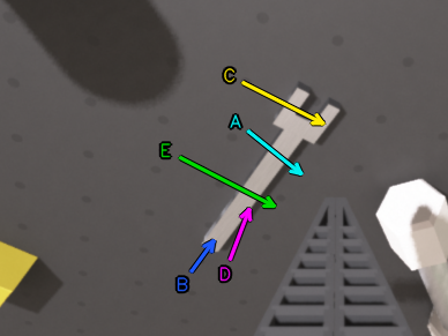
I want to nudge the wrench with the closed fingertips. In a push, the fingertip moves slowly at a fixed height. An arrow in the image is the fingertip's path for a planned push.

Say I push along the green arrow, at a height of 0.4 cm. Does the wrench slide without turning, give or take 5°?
No.
